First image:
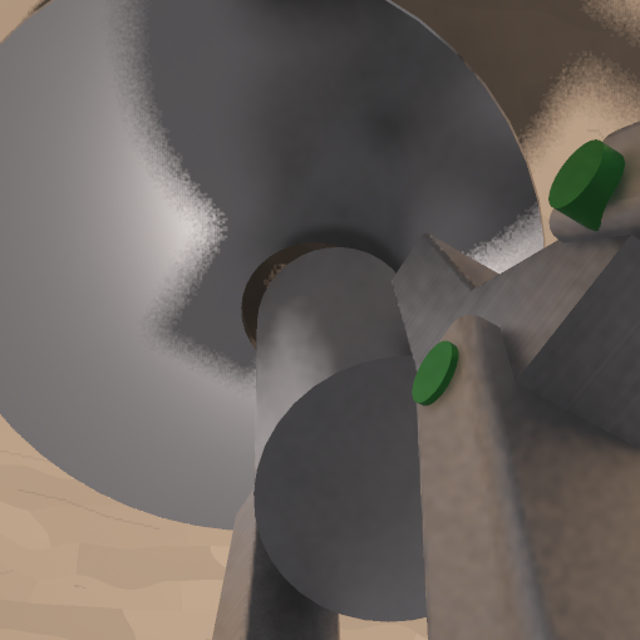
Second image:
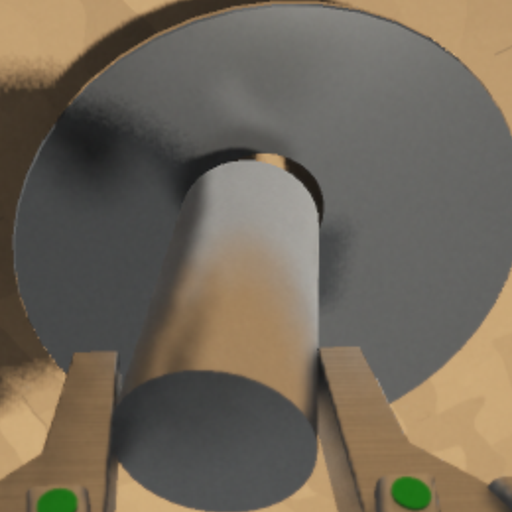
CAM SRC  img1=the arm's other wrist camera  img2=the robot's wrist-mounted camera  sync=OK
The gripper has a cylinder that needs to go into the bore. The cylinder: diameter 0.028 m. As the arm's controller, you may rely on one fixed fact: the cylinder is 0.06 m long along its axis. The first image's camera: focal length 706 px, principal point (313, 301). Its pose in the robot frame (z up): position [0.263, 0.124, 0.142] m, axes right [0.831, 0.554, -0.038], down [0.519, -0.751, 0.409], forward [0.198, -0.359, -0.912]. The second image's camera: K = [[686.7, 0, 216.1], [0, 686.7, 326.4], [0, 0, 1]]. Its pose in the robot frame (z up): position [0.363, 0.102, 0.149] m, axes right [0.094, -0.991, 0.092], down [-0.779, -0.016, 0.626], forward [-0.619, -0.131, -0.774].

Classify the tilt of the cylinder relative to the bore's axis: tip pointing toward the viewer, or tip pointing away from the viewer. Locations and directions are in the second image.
Away
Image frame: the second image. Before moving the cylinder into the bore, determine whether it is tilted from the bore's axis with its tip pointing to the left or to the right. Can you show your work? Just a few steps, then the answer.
Tip at (248, 225)
50 mm back along its center line: (220, 397)
If it were straight, that would be at (292, 401)
The difference has a component of 68.3 px to the left
At about 6.87 px/mm, that's 68.3 / 6.87 = 9.9 mm
Its back end leans asin(9.9 / 50) = 11° that way, so its tip points to the right
=> Right
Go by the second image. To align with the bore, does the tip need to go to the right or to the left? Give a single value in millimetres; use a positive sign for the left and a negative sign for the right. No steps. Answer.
-2.5
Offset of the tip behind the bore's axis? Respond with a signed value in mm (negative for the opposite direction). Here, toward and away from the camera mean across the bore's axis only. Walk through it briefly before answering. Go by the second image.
The second image: tip at (248, 225), bore at (258, 215)
The first image: tip at (336, 325), bore at (315, 313)
Let g be the gap along the axis, d the offset away from the second image's camera, and s the offset to the right in the second image
s ≈ -2.5 mm
In the second image it looks 1.3 mm out along the axis: 0.52 g + 0.86 d + 0.01 s = 1.3
In the first image it looks 3.8 mm across the axis (right is positive): -0.99 d - 0.16 s = 3.8
Solving: g = 8.2 mm, d = -3.4 mm
=> -3.4
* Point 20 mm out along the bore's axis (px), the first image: (311, 365)
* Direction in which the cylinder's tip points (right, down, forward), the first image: [-0.07, -0.24, 0.97]
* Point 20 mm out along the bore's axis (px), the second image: (273, 268)
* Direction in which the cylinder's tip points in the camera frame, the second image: [0.12, -0.62, 0.78]
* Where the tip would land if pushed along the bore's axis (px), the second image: (243, 205)
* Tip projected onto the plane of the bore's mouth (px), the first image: (336, 305)
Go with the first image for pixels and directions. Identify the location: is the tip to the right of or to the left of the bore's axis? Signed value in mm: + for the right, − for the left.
+3.8
